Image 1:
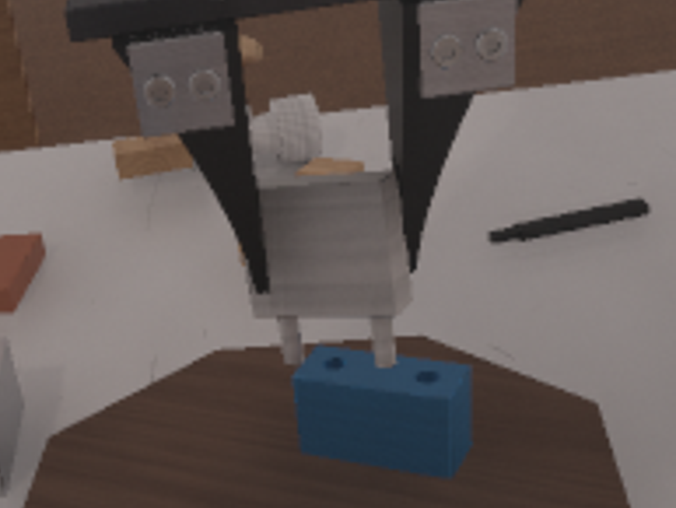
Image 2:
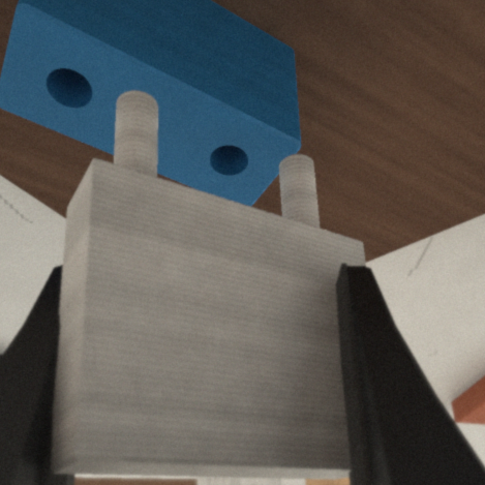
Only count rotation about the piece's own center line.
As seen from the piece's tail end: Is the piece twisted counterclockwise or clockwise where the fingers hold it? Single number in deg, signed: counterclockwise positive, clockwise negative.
-31
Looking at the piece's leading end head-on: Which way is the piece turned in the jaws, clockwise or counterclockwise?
counterclockwise
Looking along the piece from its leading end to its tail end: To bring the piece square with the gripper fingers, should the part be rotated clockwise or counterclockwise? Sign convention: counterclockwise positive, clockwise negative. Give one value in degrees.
-31
